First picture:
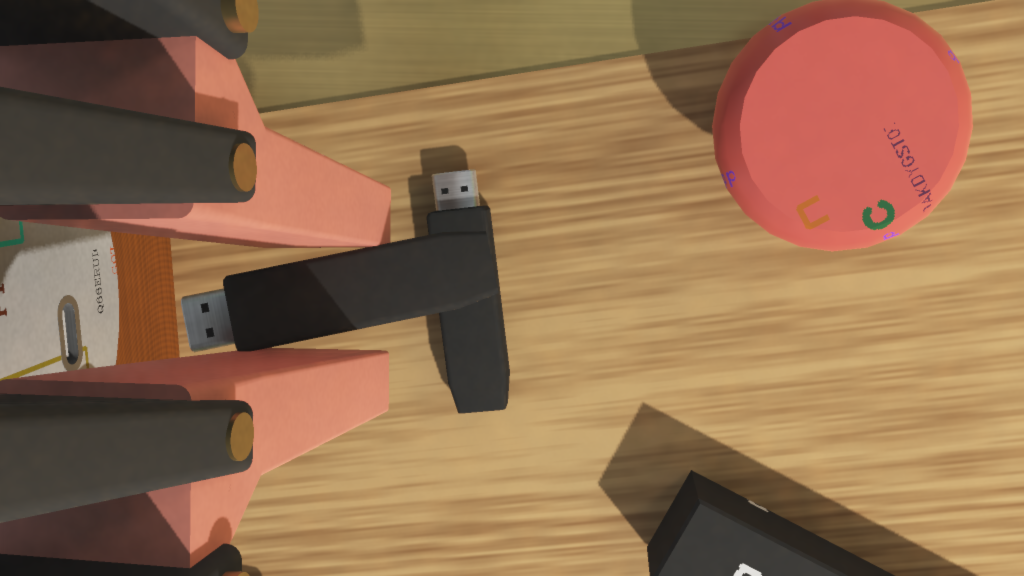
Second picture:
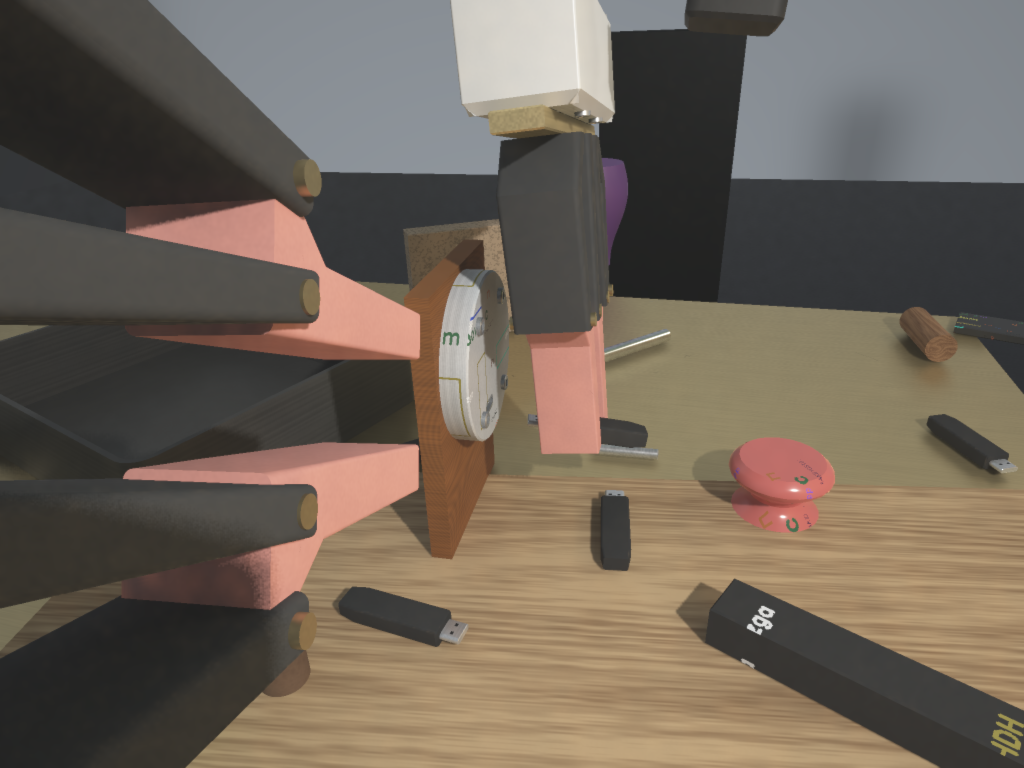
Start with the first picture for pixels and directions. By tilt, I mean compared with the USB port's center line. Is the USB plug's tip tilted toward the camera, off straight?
Yes.
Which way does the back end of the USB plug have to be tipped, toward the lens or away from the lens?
Toward the lens
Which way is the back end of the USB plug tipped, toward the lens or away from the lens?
Away from the lens
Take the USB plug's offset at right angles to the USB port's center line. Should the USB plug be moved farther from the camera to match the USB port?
No
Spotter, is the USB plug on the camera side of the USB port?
No
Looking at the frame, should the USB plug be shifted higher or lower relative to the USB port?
Lower
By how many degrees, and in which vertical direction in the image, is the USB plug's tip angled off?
11.5° down
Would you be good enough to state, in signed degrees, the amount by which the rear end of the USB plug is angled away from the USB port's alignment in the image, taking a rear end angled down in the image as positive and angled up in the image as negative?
-11.5°
